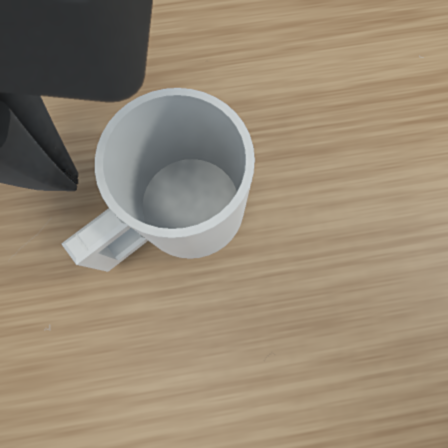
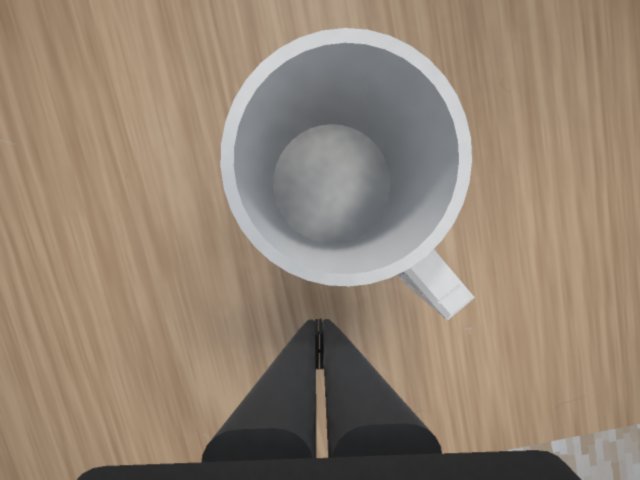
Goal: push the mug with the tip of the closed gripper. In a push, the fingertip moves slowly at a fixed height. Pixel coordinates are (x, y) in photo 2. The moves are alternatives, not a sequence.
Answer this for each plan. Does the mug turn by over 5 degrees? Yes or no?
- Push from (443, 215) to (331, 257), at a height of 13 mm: Yes
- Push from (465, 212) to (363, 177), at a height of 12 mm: Yes
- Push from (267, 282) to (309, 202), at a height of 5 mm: Yes
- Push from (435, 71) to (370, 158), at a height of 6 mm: No
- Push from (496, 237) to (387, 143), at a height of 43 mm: Yes
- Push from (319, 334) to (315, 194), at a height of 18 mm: Yes
